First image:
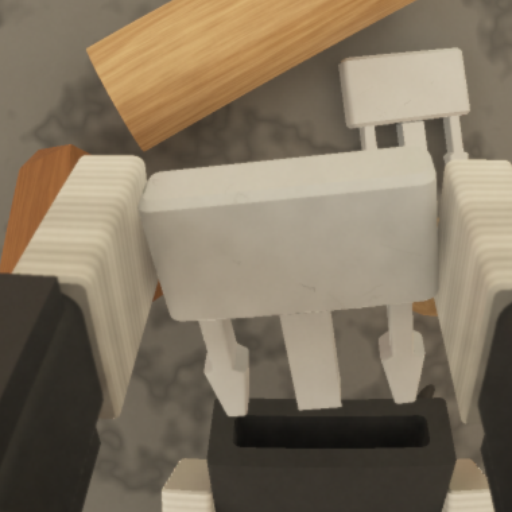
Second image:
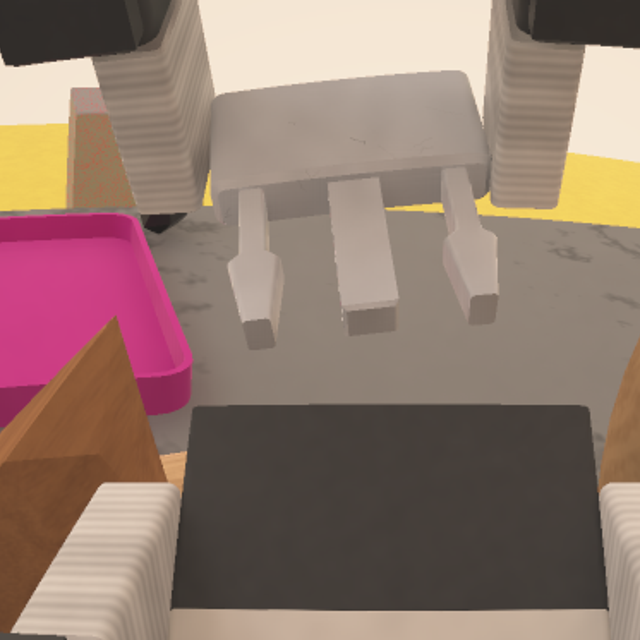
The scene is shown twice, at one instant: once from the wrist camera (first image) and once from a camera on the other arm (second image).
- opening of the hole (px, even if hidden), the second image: [391, 439]
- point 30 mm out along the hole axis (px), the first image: [338, 303]
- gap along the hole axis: 13 mm
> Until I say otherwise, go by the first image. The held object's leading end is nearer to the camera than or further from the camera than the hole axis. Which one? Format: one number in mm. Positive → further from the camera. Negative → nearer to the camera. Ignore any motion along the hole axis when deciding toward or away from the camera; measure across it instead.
-3
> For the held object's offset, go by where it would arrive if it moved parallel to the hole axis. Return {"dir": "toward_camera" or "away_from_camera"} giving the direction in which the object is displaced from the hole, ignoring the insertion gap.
{"dir": "toward_camera"}
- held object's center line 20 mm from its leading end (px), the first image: [304, 300]
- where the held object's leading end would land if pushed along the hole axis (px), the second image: [369, 424]
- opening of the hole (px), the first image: [331, 432]
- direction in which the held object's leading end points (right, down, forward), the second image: [0.13, 0.90, -0.42]
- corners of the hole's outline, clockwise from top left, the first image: [235, 414], [426, 414], [431, 446], [231, 446]
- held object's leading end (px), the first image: [320, 396]
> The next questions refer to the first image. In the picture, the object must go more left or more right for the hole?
More right
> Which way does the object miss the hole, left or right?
left
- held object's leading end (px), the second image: [371, 321]
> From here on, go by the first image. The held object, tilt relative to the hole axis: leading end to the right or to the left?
right
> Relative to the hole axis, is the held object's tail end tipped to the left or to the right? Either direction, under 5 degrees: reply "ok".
left
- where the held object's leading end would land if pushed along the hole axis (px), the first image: [318, 447]
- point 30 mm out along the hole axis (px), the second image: [393, 232]
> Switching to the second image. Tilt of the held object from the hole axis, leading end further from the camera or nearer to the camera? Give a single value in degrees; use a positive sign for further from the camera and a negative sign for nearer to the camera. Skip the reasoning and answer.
-1
